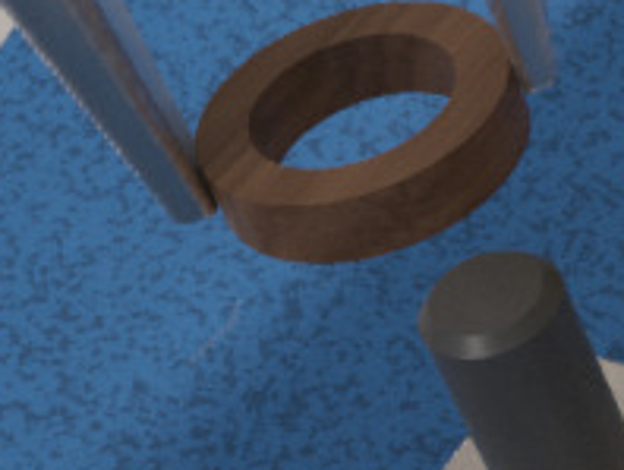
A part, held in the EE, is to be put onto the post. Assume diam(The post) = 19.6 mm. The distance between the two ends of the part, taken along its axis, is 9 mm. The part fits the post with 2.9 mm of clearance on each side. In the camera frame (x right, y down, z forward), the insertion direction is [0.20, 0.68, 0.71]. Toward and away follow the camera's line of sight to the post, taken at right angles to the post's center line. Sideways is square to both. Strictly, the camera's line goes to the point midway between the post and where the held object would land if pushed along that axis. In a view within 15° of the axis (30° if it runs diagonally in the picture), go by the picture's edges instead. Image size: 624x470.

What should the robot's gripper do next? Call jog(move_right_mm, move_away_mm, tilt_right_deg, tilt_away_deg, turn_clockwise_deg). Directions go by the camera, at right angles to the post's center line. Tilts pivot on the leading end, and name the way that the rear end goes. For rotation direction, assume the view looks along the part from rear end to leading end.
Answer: jog(5.0, 4.7, -2, -2, 0)
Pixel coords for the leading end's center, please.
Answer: (377, 159)
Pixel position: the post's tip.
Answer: (485, 292)
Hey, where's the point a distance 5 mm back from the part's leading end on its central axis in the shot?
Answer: (363, 126)
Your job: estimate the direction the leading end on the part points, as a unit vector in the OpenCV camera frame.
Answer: [0.18, 0.72, 0.67]
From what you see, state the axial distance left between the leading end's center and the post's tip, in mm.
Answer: 29.8 mm
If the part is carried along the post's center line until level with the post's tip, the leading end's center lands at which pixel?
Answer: (459, 330)
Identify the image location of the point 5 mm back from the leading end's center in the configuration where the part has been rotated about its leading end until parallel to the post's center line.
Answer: (362, 128)
